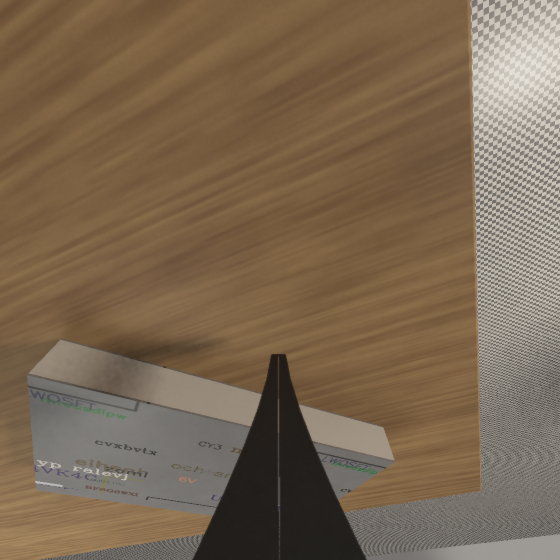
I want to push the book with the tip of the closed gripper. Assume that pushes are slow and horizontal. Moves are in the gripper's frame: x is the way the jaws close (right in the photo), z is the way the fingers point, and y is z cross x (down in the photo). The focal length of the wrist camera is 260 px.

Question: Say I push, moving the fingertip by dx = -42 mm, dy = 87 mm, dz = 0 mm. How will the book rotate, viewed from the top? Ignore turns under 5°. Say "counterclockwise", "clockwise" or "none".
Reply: none
